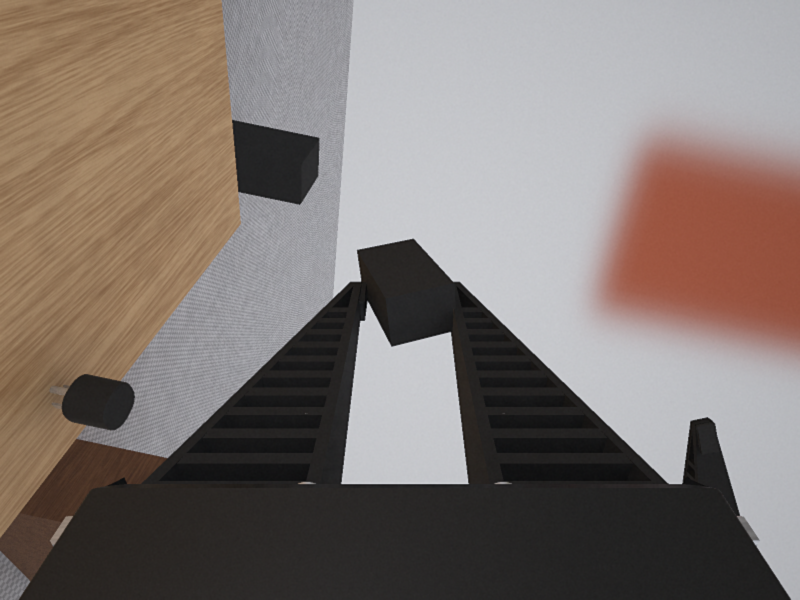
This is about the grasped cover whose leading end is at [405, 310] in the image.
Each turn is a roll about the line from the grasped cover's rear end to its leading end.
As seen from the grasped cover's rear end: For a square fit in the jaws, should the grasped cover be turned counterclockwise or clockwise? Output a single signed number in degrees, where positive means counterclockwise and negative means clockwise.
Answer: -17
